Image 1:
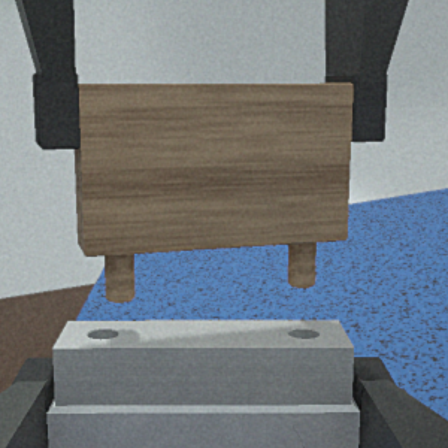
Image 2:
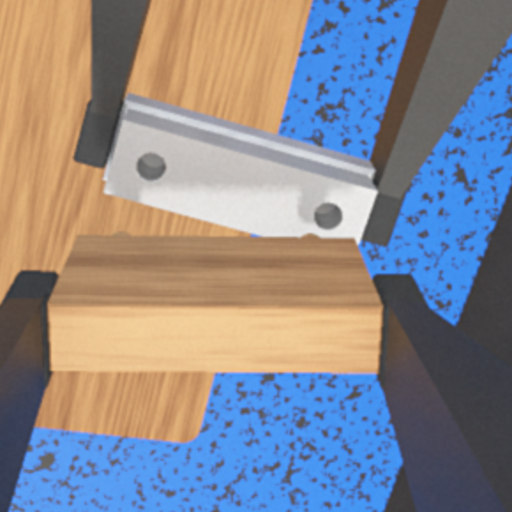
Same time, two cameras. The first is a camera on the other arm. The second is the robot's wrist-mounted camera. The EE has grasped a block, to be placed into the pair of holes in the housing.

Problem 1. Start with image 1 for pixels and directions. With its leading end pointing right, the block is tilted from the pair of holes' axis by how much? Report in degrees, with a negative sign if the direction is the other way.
0.0
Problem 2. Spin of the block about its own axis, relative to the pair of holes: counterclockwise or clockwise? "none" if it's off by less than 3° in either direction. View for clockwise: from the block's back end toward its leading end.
Counterclockwise
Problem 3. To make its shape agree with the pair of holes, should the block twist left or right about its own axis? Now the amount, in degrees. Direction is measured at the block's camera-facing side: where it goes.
Left, 15.6°
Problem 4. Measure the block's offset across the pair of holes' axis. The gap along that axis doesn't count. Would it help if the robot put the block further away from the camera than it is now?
No
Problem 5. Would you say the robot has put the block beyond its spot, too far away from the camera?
Yes
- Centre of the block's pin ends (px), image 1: (213, 292)
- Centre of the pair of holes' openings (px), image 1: (203, 333)
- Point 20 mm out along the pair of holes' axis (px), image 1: (203, 244)
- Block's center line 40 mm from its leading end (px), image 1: (214, 118)
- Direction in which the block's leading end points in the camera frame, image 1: [0.00, 0.98, 0.21]
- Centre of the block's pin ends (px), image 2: (216, 244)
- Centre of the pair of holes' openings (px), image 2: (240, 192)
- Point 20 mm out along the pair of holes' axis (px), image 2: (242, 220)
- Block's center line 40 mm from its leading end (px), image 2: (215, 321)
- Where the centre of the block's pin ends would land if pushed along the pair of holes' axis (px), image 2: (216, 235)
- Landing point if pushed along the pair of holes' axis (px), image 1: (213, 316)
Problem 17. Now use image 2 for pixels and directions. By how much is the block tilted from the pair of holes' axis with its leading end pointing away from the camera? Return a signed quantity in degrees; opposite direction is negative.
0.0
